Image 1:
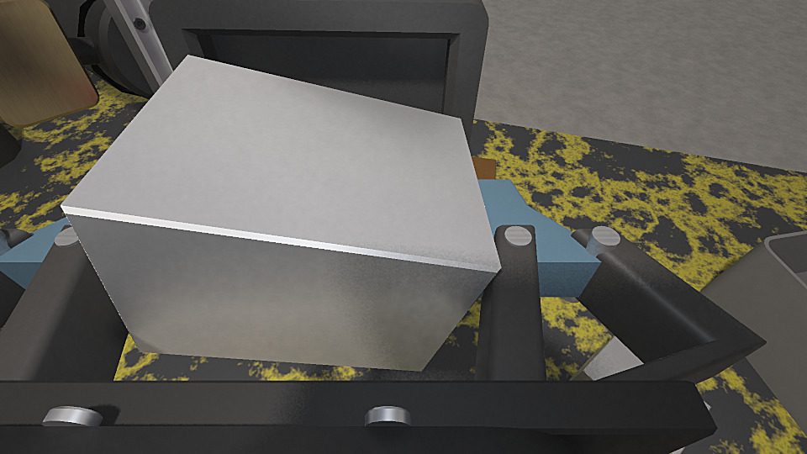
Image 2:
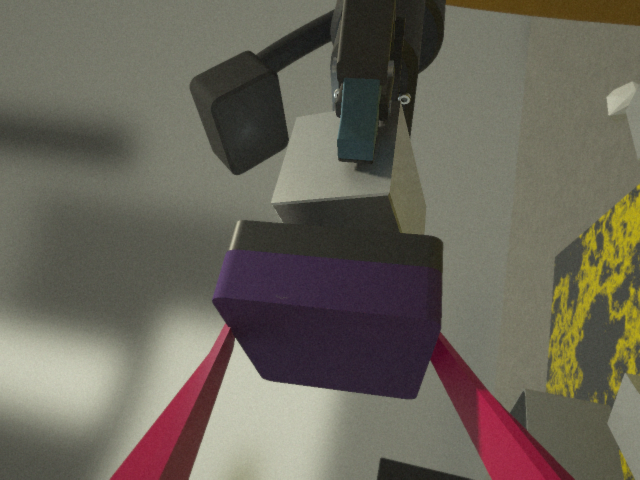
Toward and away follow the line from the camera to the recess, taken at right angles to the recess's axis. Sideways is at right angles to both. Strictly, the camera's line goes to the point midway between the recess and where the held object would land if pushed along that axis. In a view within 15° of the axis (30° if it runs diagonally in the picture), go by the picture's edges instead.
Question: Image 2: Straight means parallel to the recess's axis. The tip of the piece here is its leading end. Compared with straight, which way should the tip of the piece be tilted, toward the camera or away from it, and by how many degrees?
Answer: Away from the camera, 3.3°
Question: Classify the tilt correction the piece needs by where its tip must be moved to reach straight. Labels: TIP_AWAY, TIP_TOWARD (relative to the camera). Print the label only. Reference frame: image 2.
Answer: TIP_AWAY
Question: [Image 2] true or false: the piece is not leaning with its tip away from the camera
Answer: true
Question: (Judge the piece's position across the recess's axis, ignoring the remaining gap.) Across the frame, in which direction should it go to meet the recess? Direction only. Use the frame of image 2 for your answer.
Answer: left
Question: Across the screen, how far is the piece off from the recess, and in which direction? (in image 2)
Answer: 1.9 mm to the right
